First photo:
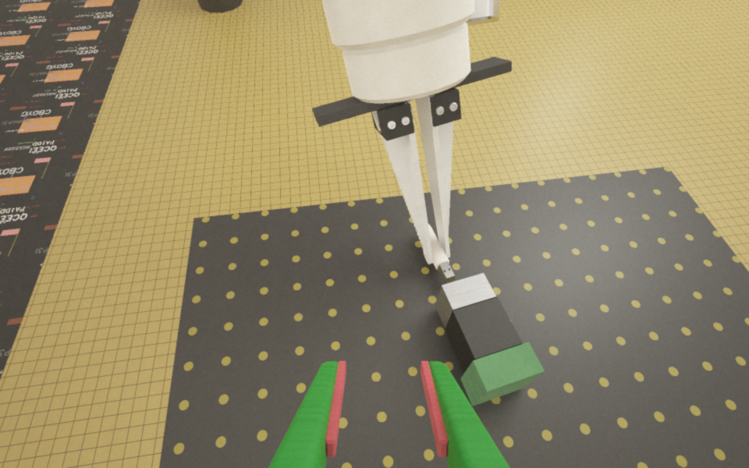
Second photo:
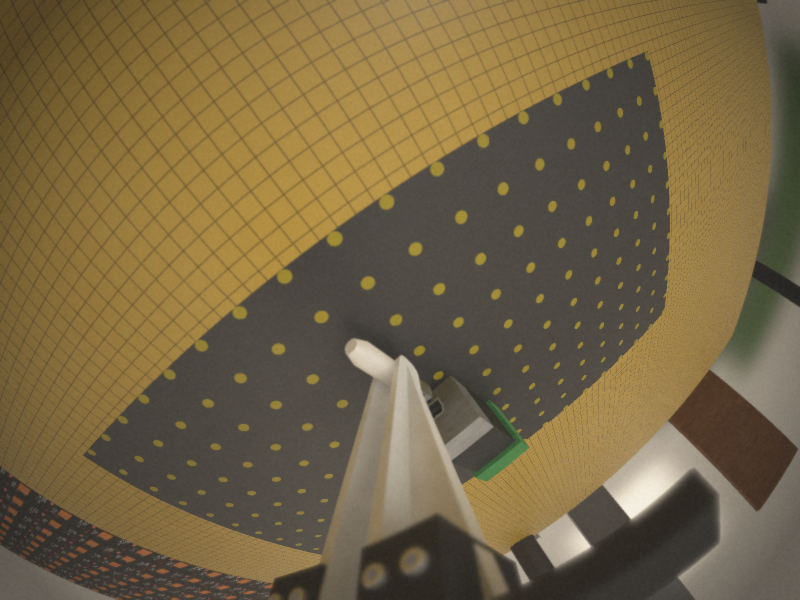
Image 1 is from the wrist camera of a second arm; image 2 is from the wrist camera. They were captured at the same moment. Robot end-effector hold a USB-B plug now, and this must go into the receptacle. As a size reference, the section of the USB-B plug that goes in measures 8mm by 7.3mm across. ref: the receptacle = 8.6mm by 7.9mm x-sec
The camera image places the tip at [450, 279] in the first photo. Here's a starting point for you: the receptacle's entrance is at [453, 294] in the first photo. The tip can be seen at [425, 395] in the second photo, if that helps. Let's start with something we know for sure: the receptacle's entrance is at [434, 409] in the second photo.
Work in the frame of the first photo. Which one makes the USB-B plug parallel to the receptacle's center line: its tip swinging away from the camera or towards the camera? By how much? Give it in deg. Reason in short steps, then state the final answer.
Tip at [450, 279]
30 mm back along its center line: [432, 245]
If it were straight, that would be at [433, 244]
The difference has a component of 0.3 px away from the camera
At about 0.64 px/mm, that's 0.3 / 0.64 = 0.5 mm
Its tail end leans asin(0.5 / 30) = 1° that way, so its tip points towards the camera
Answer: 1° away
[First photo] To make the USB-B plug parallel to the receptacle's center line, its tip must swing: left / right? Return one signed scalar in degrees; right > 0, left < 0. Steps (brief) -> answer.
Tip at [450, 279]
30 mm back along its center line: [432, 245]
If it were straight, that would be at [433, 244]
The difference has a component of 1.3 px left
At about 1.38 px/mm, that's 1.3 / 1.38 = 0.9 mm
Its tail end leans asin(0.9 / 30) = 2° that way, so its tip points right
Answer: -2
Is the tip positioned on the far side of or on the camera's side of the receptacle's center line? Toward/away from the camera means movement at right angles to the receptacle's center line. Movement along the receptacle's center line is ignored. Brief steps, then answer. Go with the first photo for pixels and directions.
The first photo: tip at [450, 279], receptacle at [453, 294]
The second photo: tip at [425, 395], receptacle at [434, 409]
Let g be the gap along the axis, d the offset away from the first photo's camera, and s the offset to the right in the first photo
s ≈ 2.4 mm
In the first photo it looks 10.2 mm out along the axis: 0.94 g - 0.35 d = 10.2
In the second photo it looks 7.6 mm out along the axis: 0.63 g + 0.58 d - 0.51 s = 7.6
Solving: g = 11.8 mm, d = 2.4 mm
Answer: Far side
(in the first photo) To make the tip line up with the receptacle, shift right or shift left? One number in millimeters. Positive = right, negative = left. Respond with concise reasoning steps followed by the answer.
Tip at [450, 279], receptacle at [453, 294]
Gap along the axis ≈ 11.8 mm
Pushed straight in, it lands at [457, 294]
Its miss has a component of 3.7 px right
Scale that way ≈ 1.5 px/mm
Offset = 3.7 / 1.5 = 2.5 mm
Answer: -2.5
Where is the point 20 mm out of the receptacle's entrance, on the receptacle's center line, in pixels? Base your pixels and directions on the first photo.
[441, 269]
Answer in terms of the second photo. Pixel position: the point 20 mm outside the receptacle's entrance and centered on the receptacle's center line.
[412, 395]
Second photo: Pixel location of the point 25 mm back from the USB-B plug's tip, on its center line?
[392, 374]
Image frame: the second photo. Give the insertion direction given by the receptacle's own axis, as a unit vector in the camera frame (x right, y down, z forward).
[0.60, 0.56, 0.57]
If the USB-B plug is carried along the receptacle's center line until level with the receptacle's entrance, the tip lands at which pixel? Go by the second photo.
[437, 403]
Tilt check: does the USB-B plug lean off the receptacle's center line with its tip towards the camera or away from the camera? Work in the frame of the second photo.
Towards
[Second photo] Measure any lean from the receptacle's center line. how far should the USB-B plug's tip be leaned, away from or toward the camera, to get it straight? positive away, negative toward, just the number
+2°
